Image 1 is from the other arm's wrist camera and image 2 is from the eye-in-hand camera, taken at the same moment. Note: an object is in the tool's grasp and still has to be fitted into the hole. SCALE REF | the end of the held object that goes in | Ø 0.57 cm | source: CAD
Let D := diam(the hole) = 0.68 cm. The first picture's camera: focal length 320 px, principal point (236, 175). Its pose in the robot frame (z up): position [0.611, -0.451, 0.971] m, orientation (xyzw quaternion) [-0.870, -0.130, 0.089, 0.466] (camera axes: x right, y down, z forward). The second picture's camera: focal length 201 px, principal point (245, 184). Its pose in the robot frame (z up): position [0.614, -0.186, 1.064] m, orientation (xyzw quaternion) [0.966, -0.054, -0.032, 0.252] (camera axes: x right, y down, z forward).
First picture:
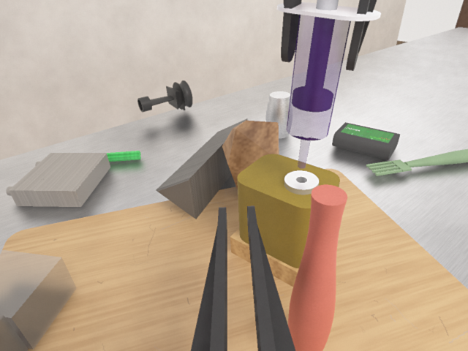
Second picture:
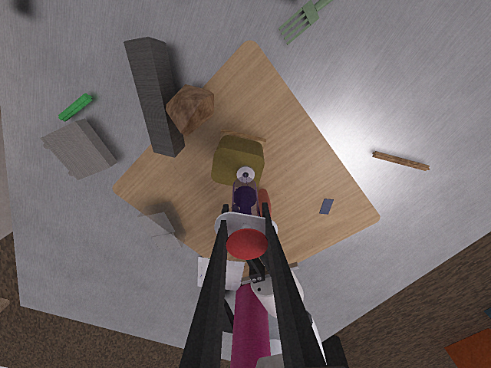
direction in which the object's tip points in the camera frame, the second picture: [-0.03, -0.51, 0.86]
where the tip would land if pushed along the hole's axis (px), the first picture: (300, 176)
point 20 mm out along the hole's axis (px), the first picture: (304, 150)
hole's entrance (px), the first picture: (301, 179)
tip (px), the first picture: (301, 166)

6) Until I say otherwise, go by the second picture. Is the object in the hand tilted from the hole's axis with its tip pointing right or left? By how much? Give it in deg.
left, 3.5°
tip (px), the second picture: (244, 175)
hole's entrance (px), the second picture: (245, 174)
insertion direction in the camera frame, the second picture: [0.03, -0.49, 0.87]
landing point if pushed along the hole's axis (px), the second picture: (244, 172)

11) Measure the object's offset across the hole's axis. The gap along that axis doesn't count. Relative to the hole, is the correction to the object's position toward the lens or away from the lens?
Away from the lens

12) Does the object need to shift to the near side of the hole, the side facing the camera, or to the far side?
far
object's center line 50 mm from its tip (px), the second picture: (245, 201)
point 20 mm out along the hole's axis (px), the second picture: (245, 183)
